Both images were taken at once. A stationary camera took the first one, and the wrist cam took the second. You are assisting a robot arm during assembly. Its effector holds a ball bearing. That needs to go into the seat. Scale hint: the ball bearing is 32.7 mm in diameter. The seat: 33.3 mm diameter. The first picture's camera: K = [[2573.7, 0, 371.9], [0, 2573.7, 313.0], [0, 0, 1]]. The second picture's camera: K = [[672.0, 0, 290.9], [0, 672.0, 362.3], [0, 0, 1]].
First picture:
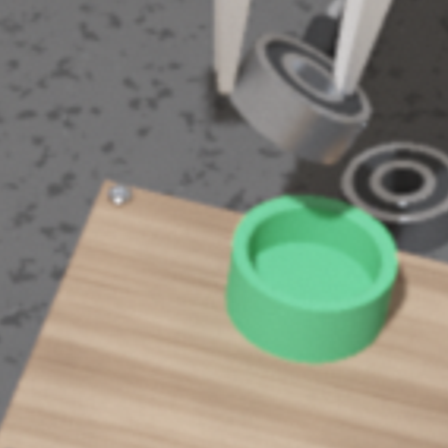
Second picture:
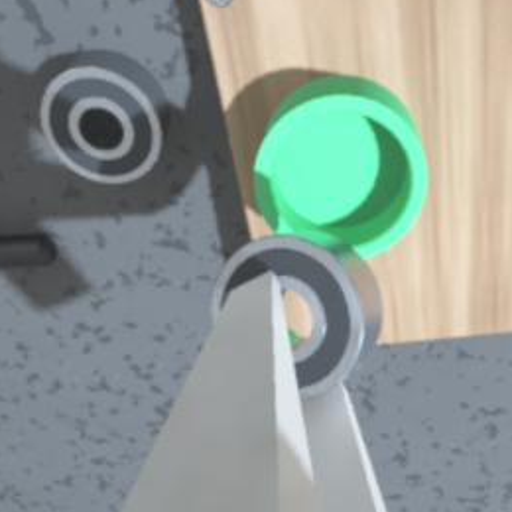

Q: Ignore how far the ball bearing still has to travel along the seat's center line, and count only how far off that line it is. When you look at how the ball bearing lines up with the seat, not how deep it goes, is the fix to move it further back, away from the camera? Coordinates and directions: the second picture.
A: No
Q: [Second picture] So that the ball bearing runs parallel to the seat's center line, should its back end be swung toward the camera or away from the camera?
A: Away
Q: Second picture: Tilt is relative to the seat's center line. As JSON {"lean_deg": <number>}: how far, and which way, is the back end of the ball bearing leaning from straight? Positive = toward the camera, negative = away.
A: {"lean_deg": 19.7}
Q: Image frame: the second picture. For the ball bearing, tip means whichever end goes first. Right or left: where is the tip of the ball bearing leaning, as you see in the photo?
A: right
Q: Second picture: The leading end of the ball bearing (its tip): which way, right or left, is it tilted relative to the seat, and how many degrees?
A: Right, 21.0°
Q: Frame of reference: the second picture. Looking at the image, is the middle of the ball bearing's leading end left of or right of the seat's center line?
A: Left
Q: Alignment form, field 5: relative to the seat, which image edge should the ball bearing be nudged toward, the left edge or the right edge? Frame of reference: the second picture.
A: Right edge
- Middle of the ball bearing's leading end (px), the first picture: (285, 118)
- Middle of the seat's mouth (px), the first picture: (315, 252)
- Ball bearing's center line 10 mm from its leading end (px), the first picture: (307, 86)
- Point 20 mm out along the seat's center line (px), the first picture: (325, 191)
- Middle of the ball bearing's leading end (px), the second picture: (307, 309)
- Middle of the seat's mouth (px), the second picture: (339, 185)
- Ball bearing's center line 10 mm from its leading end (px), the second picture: (288, 317)
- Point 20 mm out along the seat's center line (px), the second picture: (338, 220)
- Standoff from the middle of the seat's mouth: 32.7 mm
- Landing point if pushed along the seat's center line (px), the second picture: (314, 240)
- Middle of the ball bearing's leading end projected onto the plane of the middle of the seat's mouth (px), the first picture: (269, 218)
